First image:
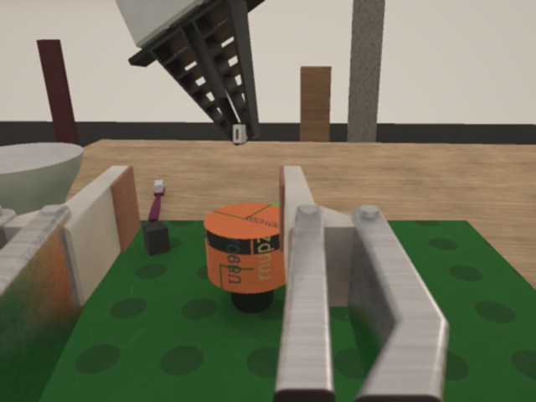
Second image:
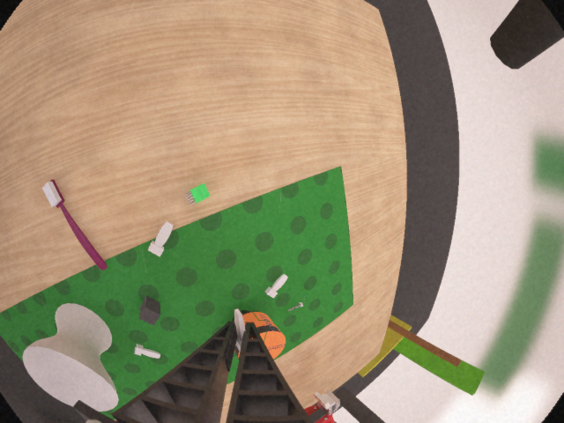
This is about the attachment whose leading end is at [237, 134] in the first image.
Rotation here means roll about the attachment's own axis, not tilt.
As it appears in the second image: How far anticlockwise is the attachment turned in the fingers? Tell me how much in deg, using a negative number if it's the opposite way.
28
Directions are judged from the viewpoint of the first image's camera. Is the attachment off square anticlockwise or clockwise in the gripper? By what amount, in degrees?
clockwise, 28°
